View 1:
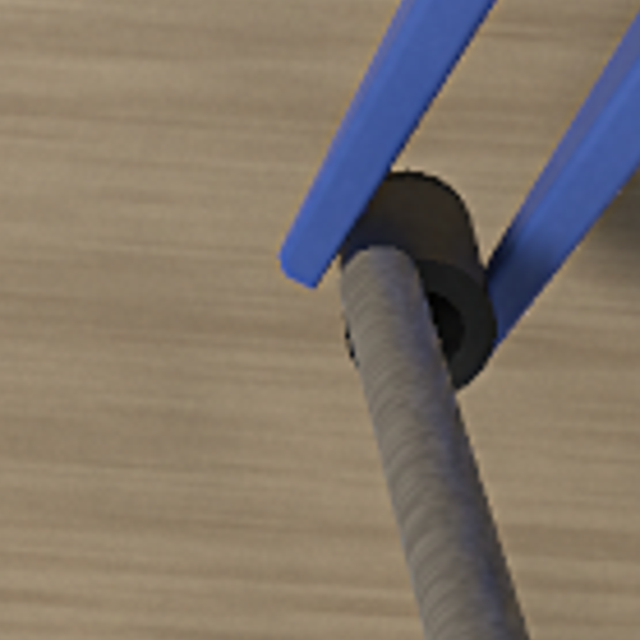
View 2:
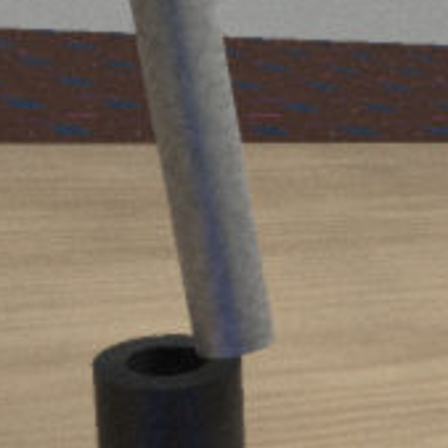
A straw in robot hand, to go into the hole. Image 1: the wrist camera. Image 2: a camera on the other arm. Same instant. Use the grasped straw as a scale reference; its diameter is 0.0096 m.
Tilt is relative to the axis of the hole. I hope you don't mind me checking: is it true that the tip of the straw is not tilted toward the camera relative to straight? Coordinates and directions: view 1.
No
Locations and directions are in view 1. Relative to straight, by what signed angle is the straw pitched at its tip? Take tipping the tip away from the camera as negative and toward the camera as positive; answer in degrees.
+8°
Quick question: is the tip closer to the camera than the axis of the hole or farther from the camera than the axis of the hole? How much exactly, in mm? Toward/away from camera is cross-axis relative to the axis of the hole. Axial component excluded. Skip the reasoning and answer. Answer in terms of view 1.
8 mm closer
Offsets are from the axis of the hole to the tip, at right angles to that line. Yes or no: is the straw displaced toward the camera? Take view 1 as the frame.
Yes
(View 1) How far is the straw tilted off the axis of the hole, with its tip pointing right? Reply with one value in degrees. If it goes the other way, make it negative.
-3
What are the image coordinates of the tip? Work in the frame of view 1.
(379, 283)
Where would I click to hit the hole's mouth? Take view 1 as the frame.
(421, 331)
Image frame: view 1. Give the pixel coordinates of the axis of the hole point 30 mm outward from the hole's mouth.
(439, 433)
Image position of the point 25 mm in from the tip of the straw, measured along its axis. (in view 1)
(408, 390)
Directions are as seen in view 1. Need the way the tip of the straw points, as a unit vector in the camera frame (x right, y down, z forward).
[-0.17, -0.54, 0.82]
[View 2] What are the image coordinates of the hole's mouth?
(166, 360)
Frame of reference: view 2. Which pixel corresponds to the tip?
(235, 344)
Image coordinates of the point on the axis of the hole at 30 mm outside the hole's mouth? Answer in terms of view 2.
(154, 118)
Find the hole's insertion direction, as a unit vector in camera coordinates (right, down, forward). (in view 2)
[0.05, 0.97, 0.25]
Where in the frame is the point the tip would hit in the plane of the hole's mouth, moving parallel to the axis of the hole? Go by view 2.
(236, 368)
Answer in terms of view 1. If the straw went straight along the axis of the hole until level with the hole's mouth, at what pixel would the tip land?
(377, 274)
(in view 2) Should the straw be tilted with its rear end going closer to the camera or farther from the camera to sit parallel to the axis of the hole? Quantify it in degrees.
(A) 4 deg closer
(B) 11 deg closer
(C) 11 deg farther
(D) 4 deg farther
A
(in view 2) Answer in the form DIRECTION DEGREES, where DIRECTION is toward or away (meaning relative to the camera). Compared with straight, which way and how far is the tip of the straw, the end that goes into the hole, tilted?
toward 4
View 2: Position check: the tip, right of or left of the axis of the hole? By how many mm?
8 mm right
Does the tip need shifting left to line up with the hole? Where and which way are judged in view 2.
yes
